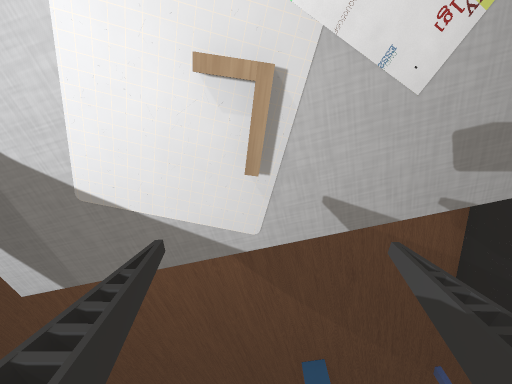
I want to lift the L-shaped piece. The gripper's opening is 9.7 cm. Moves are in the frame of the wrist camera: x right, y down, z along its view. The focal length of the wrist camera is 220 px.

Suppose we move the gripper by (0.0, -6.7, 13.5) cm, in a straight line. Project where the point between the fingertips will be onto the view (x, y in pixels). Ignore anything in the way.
(264, 150)

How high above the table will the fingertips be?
0.7 cm

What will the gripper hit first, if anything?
Nothing

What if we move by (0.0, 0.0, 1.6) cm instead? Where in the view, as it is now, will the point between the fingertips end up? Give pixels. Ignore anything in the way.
(274, 238)

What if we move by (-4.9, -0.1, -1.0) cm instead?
(152, 250)

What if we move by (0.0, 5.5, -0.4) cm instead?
(278, 383)

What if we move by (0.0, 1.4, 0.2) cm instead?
(276, 277)

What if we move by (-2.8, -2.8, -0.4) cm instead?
(209, 181)

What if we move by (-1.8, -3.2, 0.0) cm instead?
(235, 172)

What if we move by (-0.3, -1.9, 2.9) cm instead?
(266, 200)

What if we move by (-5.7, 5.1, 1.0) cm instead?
(154, 348)
